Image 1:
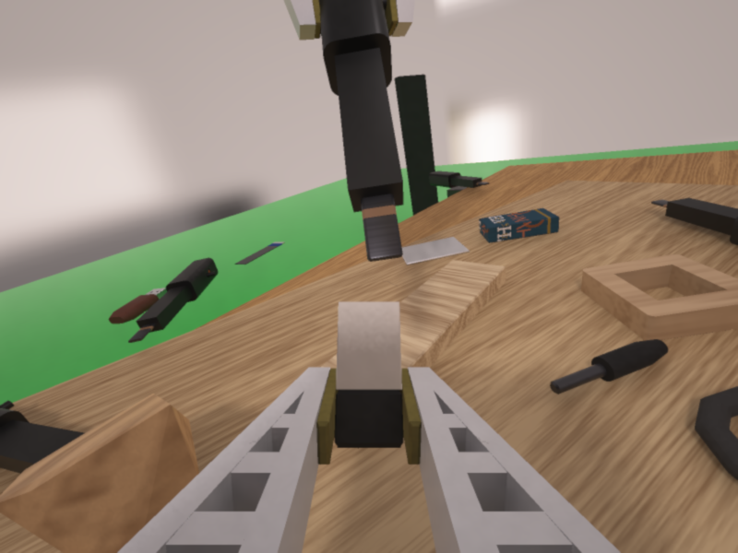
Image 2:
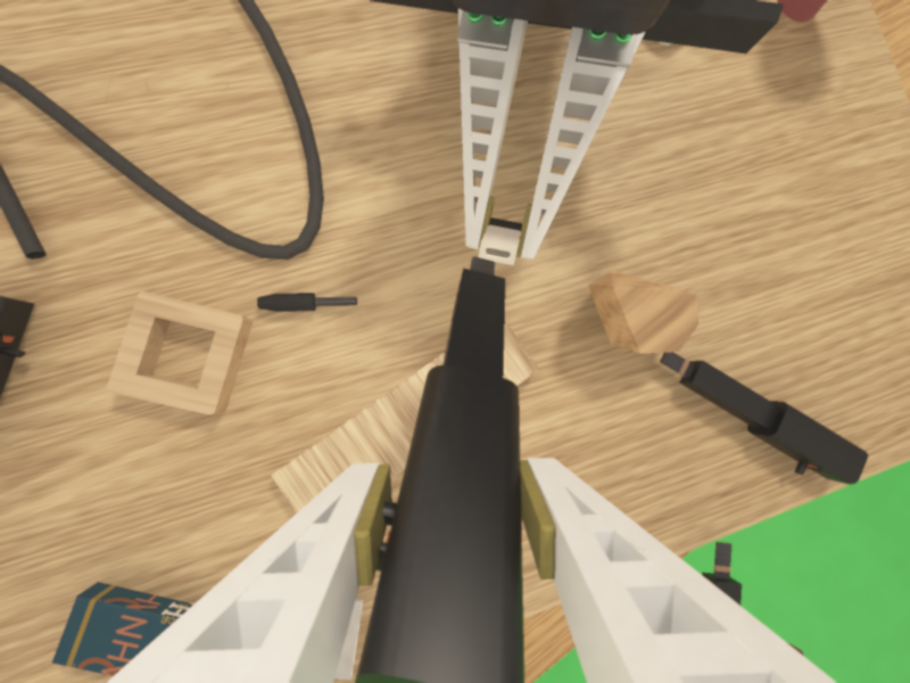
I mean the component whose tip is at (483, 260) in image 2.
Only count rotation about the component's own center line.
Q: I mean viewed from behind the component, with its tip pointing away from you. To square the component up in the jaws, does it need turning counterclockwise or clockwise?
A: counterclockwise

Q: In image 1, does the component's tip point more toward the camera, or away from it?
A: toward

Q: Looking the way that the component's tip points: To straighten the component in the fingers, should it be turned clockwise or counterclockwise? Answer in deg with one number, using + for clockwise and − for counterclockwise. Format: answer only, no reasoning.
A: -13

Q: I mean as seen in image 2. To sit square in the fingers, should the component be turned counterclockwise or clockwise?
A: counterclockwise
